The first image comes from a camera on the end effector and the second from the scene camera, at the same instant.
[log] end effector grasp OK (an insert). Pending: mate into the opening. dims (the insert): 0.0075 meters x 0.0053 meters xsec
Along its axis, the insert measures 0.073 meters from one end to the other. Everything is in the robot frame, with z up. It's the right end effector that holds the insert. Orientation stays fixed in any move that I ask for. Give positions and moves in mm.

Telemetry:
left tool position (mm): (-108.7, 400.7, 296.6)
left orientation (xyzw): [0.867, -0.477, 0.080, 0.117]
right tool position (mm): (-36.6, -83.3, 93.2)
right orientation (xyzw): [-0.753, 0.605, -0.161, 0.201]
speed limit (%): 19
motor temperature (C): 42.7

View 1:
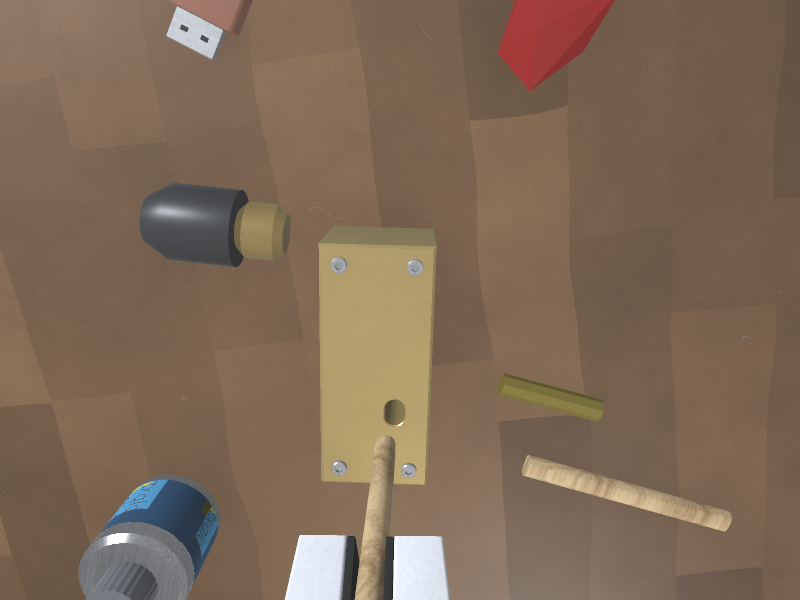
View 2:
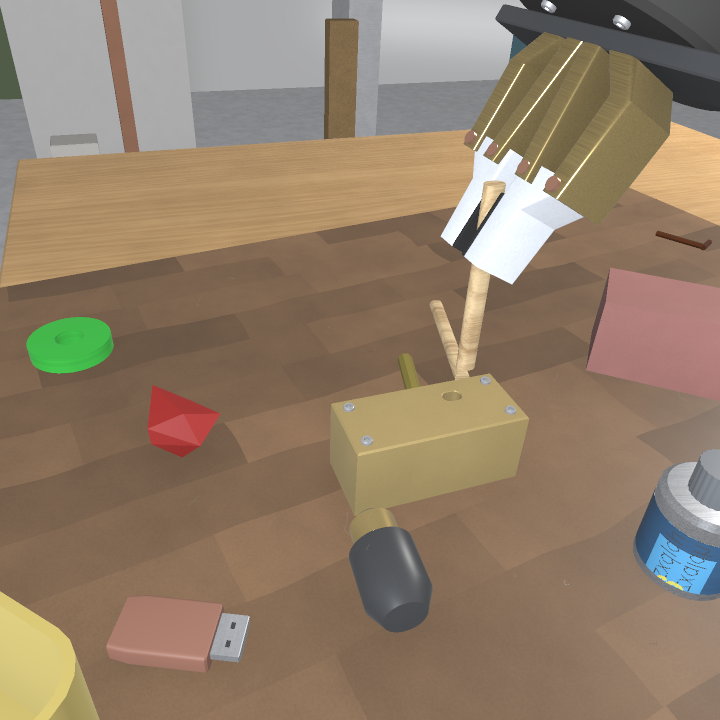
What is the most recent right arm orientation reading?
[-0.753, 0.605, -0.161, 0.201]
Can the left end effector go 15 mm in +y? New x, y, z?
(-108.7, 415.7, 296.6)
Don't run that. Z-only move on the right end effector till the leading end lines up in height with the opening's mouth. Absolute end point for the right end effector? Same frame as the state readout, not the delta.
(-36.6, -83.3, 78.2)
